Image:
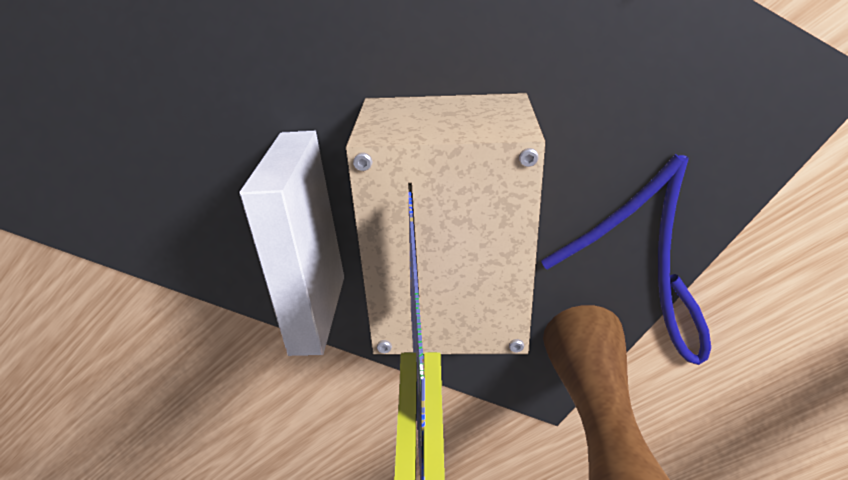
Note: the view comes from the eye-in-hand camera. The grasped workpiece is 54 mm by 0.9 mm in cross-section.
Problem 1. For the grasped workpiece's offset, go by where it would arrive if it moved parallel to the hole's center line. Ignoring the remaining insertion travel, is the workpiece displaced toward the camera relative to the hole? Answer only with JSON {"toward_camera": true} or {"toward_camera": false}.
{"toward_camera": true}
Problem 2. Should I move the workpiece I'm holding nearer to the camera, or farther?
I should move it farther.
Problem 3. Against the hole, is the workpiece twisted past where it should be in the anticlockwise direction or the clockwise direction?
clockwise
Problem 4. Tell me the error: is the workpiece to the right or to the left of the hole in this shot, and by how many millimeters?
To the left, 0.9 millimeters
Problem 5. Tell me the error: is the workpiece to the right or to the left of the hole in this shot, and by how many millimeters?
To the left, 0.9 millimeters
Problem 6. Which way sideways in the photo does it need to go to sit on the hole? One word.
right
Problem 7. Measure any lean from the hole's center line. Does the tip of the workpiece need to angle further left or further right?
Further right
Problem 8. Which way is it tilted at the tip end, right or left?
left
